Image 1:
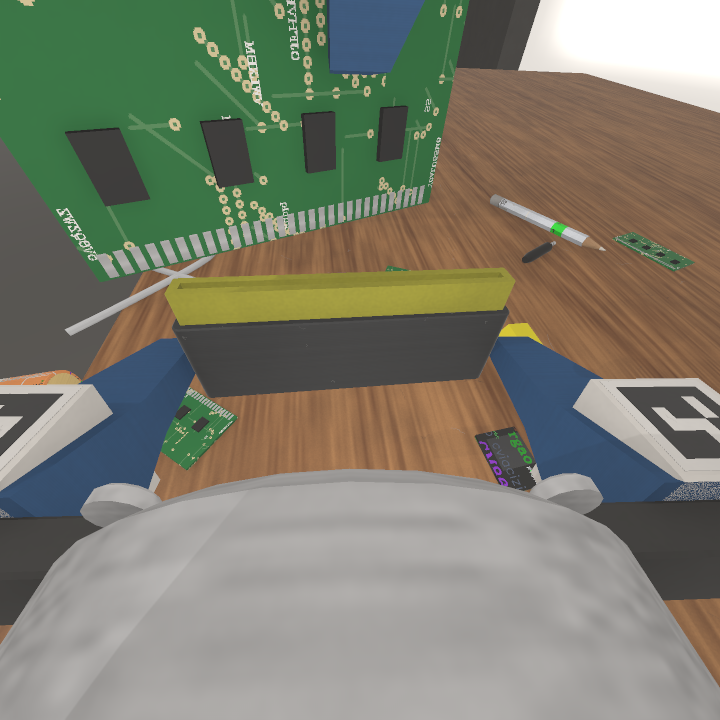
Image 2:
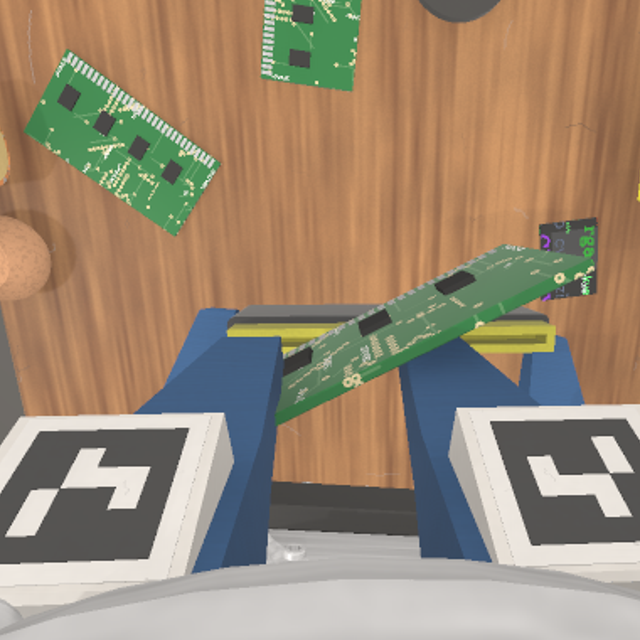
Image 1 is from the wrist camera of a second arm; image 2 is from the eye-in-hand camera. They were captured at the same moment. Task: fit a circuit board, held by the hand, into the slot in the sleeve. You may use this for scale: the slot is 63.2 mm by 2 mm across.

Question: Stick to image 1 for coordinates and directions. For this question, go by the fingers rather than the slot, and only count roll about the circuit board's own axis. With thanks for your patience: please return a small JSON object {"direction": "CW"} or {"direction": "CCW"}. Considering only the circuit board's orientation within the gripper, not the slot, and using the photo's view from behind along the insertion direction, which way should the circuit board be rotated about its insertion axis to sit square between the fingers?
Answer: {"direction": "CW"}
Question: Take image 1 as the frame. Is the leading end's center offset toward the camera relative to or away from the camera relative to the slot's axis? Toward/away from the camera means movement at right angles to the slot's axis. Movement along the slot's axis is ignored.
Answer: away
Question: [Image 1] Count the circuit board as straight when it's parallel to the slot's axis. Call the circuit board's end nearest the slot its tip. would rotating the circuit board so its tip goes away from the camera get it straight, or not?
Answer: no
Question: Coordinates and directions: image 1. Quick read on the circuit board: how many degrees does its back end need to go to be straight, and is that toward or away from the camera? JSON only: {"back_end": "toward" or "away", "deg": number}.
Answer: {"back_end": "away", "deg": 2}
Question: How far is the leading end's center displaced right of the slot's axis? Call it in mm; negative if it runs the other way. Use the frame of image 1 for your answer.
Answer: -9.1
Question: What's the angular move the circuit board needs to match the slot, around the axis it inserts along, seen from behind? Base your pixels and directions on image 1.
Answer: 26 degrees clockwise
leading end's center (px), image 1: (298, 232)
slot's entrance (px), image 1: (349, 280)
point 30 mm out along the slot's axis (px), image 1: (351, 68)
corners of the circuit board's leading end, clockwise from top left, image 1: (108, 275), (420, 201), (425, 203), (109, 281)
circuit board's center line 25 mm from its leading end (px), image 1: (277, 36)
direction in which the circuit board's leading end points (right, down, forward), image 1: [-0.04, 0.67, 0.74]
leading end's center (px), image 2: (350, 325)
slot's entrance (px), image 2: (394, 341)
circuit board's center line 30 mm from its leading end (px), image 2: (356, 371)
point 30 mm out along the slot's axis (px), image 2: (415, 379)
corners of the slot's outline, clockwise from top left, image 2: (240, 338), (543, 334), (542, 343), (240, 347)
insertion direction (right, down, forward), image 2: [-0.06, -0.24, 0.97]
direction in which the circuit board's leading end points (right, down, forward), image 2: [-0.06, -0.28, 0.96]
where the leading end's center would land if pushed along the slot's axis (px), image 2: (349, 319)
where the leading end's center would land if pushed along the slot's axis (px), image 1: (302, 269)
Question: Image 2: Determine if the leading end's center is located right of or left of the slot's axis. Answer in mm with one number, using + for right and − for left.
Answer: -9.1
